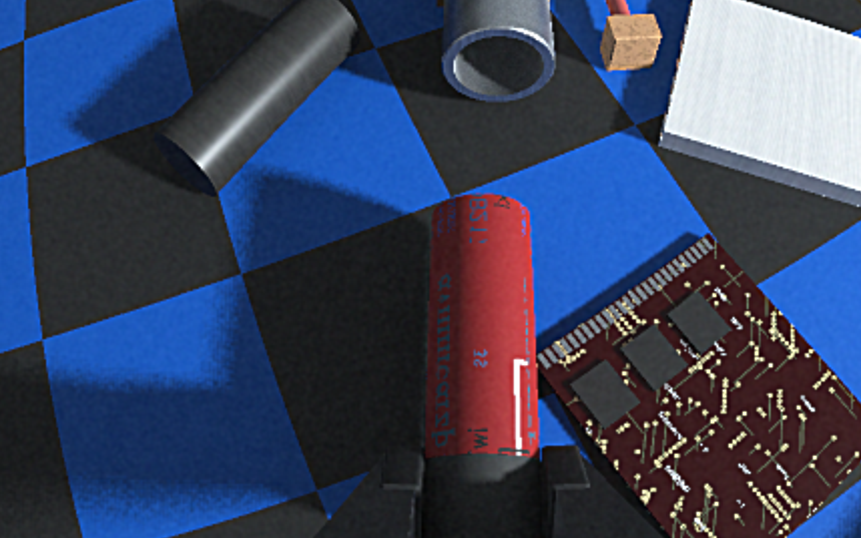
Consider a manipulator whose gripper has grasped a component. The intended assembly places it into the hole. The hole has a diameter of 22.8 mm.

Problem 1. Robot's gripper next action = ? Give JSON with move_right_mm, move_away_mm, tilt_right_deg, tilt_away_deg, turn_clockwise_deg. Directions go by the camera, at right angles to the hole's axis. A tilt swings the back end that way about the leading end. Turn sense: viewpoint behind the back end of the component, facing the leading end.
{"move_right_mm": 4.7, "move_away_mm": 0.8, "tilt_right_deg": 0, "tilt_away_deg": 0, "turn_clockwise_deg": 0}

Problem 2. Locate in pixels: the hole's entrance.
[498, 67]

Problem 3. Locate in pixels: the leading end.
[480, 217]

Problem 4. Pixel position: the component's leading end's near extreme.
[479, 191]

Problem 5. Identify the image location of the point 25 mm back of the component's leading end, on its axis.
[481, 326]

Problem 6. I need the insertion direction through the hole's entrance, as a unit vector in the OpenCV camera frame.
[0.00, -0.77, 0.63]

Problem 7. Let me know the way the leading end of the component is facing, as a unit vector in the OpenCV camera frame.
[0.00, -0.78, 0.63]

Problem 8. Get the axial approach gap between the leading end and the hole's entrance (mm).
42.9

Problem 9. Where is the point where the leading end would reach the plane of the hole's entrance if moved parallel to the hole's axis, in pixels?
[479, 65]

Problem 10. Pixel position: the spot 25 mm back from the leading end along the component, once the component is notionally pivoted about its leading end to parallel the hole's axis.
[481, 326]
